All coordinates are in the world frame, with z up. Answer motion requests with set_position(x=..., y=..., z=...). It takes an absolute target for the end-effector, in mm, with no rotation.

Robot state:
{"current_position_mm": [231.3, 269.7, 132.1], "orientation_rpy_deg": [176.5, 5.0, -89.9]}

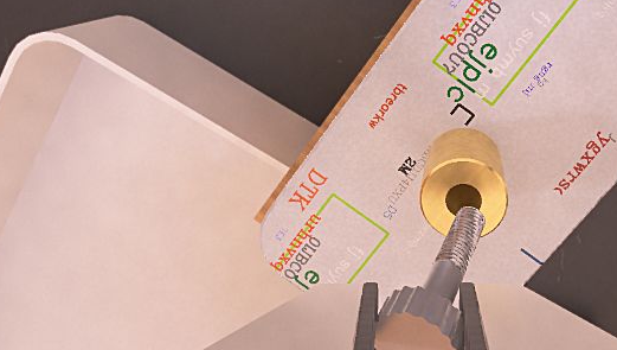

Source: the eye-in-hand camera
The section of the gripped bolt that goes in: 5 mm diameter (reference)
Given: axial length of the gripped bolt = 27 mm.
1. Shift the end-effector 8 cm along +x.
set_position(x=311.3, y=269.7, z=132.1)
